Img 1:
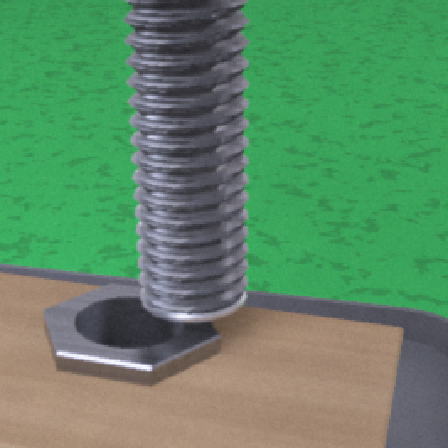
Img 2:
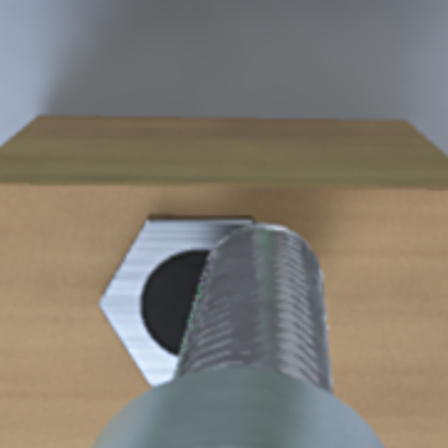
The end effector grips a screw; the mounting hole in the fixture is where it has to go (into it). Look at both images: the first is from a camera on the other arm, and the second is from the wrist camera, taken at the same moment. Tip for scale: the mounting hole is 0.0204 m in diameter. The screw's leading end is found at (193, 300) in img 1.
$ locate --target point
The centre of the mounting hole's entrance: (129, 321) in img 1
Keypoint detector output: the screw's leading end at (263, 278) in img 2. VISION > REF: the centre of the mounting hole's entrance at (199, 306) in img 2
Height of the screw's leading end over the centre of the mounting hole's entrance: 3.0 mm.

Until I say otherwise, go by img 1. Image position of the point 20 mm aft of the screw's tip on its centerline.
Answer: (190, 196)
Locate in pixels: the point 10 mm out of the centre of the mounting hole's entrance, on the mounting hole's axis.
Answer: (129, 271)
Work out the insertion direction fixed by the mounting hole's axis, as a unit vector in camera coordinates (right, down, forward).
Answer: [0.02, 0.84, 0.54]
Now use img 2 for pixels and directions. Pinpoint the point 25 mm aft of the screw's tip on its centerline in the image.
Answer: (257, 333)
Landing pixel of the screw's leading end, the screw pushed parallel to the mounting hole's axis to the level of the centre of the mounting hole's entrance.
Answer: (262, 272)
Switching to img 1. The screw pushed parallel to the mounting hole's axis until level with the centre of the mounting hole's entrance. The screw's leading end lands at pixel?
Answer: (193, 314)
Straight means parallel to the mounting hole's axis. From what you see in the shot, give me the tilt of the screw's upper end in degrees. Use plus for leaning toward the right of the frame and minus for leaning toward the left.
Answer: -4°
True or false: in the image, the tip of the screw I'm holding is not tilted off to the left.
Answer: True
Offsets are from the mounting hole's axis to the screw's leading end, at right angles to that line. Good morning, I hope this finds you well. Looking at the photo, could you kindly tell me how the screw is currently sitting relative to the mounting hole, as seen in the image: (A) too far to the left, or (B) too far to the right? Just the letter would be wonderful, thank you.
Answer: B
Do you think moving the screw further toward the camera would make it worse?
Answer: No
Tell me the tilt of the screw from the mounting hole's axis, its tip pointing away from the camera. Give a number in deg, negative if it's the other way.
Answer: -1
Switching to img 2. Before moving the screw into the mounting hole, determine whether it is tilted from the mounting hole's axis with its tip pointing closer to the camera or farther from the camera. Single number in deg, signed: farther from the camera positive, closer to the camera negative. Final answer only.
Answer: 0
